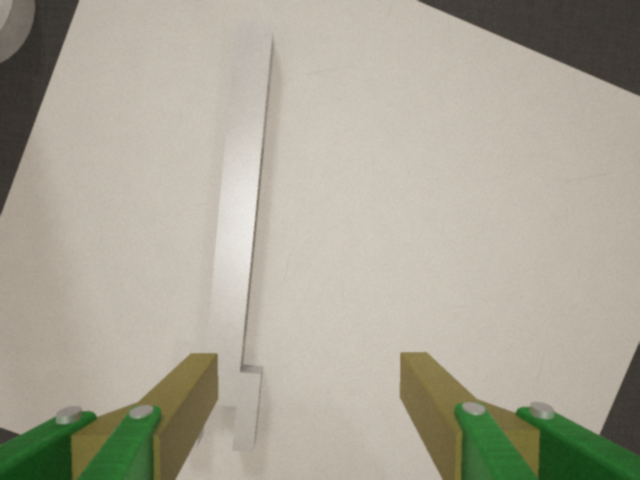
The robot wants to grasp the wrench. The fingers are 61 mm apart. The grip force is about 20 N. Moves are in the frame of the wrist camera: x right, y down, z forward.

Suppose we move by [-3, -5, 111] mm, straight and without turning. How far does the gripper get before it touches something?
All the way

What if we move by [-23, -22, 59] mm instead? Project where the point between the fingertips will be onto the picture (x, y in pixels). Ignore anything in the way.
[267, 287]

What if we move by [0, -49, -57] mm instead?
[300, 224]
